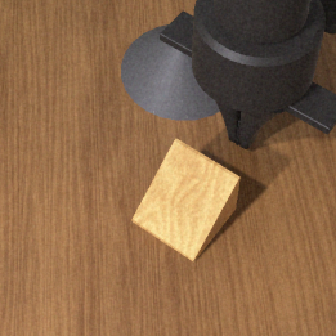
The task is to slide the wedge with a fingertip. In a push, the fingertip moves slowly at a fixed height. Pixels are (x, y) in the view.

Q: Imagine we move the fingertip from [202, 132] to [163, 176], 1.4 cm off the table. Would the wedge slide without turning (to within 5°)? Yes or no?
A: No
